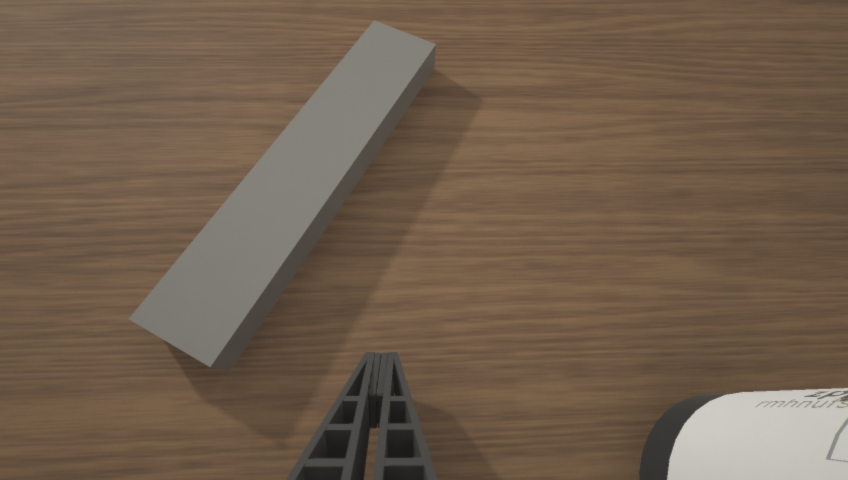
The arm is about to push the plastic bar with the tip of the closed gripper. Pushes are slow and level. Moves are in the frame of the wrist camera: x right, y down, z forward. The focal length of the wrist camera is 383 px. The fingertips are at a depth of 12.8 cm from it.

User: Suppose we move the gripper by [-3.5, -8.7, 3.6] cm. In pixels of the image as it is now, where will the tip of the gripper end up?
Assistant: [308, 136]

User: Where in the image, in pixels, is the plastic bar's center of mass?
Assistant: [313, 167]

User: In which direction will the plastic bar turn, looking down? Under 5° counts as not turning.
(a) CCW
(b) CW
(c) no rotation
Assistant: c
